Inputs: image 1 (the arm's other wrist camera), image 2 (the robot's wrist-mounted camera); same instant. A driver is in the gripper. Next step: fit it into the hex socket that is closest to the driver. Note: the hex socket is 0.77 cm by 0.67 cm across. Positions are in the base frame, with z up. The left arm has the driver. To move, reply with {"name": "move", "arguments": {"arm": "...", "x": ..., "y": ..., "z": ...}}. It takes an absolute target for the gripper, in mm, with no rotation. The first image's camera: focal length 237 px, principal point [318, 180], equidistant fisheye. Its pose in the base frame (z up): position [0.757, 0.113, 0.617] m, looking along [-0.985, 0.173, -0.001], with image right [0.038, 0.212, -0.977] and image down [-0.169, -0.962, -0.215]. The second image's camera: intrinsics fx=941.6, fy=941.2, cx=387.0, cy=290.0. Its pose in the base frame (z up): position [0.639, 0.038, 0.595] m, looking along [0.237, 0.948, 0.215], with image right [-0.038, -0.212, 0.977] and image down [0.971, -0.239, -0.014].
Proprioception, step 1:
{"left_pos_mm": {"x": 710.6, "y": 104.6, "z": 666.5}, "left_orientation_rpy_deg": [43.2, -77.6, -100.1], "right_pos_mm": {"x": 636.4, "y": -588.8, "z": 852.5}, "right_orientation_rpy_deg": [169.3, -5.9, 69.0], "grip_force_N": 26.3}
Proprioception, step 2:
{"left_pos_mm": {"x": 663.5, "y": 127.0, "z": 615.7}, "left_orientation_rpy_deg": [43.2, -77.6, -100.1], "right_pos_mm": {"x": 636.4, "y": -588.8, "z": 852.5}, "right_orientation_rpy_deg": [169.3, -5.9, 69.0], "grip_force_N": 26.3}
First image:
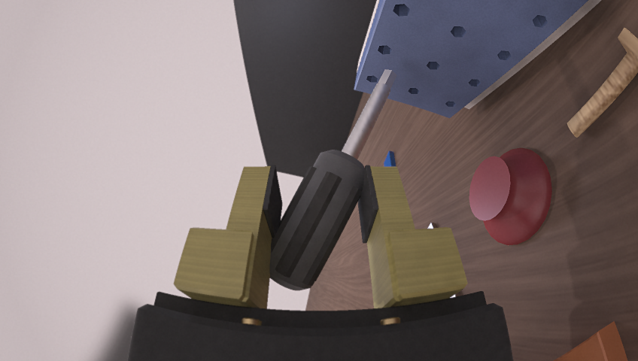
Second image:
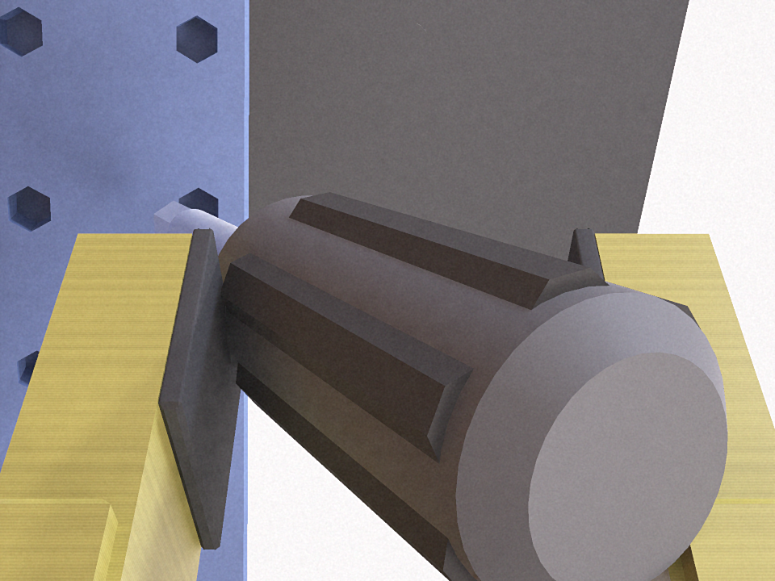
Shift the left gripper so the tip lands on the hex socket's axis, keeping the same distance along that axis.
{"name": "move", "arguments": {"arm": "left", "x": 663.7, "y": 127.0, "z": 619.8}}
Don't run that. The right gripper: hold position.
{"name": "move", "arguments": {"arm": "right", "x": 636.4, "y": -588.8, "z": 852.5}}
